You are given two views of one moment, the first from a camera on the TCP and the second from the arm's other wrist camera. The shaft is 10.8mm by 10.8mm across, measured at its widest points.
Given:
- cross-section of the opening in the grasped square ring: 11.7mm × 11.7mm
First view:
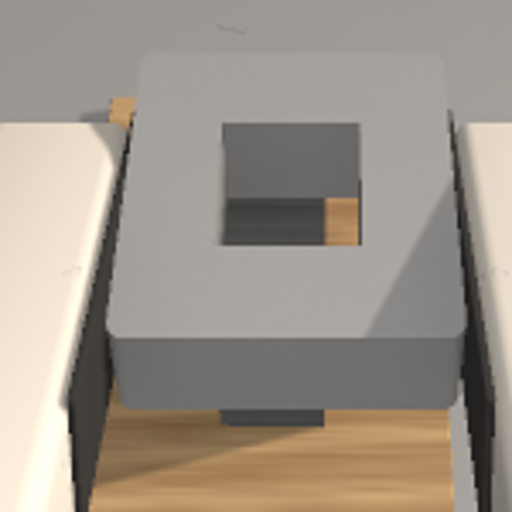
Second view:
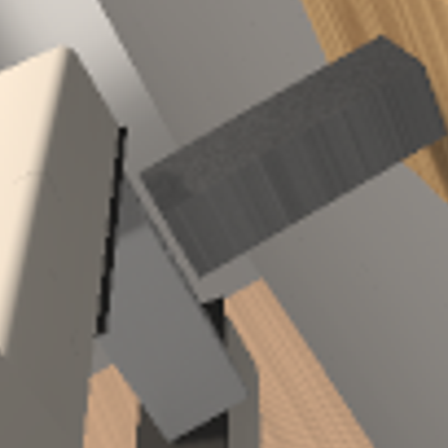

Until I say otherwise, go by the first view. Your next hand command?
Shift the grasped square ring 1.9 mm left and 9.2 mm farther from the camera. Then guide it straight on.
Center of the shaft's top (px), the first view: (267, 175)
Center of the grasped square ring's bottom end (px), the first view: (291, 256)
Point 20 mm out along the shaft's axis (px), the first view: (262, 30)
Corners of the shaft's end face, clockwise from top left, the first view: (213, 125), (326, 127), (324, 228), (203, 226)
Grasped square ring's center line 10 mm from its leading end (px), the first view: (289, 185)
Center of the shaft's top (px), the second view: (168, 225)
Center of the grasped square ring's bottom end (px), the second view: (170, 253)
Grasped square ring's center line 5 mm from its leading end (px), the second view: (132, 275)
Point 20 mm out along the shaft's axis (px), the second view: (27, 307)
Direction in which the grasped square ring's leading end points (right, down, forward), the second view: [0.86, -0.50, -0.08]
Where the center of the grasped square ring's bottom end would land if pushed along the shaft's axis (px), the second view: (181, 247)
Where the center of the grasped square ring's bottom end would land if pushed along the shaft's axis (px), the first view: (291, 265)
